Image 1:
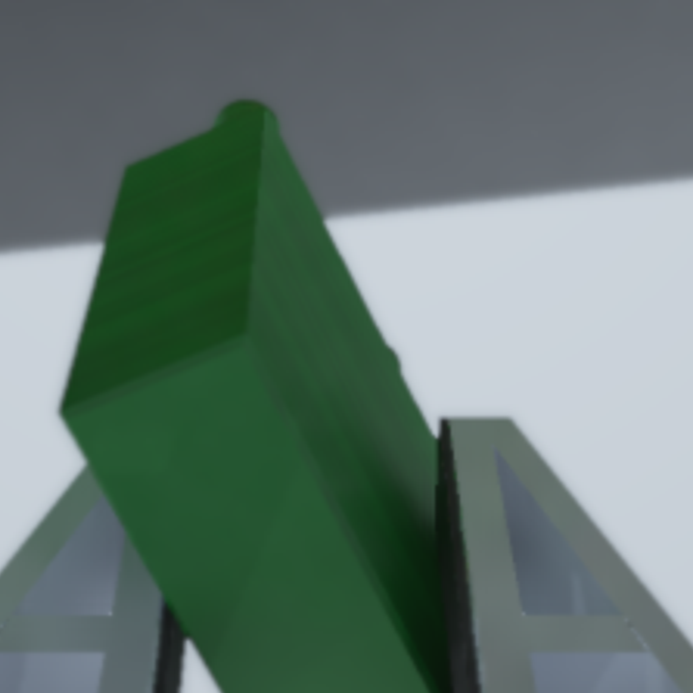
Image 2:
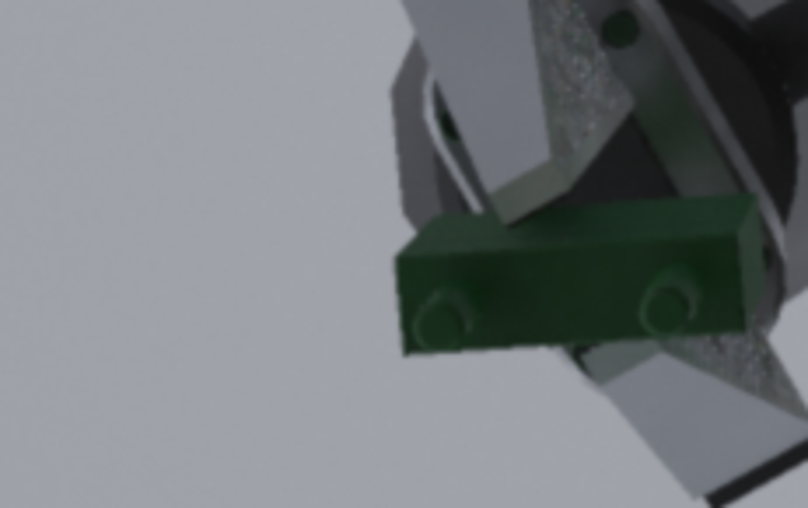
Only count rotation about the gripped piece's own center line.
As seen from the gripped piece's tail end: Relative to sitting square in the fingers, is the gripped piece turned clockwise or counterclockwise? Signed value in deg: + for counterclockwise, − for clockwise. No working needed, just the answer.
25
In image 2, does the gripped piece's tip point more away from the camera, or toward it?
toward
